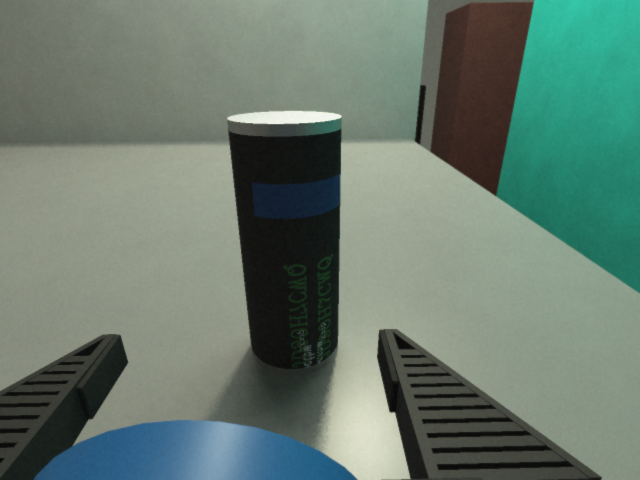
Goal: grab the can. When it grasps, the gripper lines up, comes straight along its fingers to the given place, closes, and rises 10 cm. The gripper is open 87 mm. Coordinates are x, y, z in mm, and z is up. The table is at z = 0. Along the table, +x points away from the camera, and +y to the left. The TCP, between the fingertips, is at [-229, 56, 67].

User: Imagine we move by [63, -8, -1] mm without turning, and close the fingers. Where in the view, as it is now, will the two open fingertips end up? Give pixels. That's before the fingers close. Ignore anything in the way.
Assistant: [202, 264] and [376, 261]

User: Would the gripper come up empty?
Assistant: Yes
